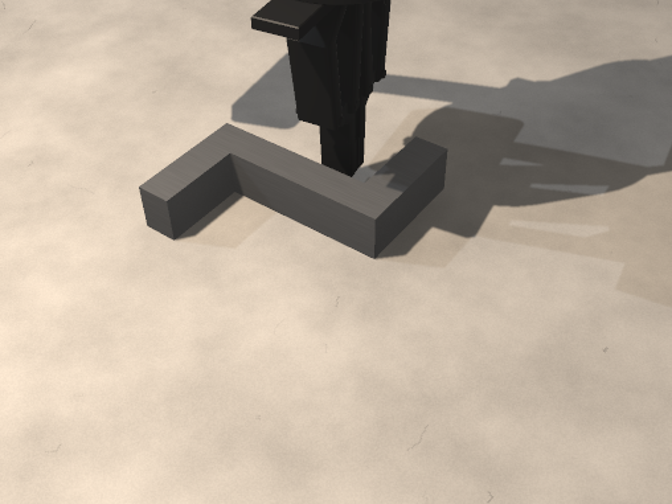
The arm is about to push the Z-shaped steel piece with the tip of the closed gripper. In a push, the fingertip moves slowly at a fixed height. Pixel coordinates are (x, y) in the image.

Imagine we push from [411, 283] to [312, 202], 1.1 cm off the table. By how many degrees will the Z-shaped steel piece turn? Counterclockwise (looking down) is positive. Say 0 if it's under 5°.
13
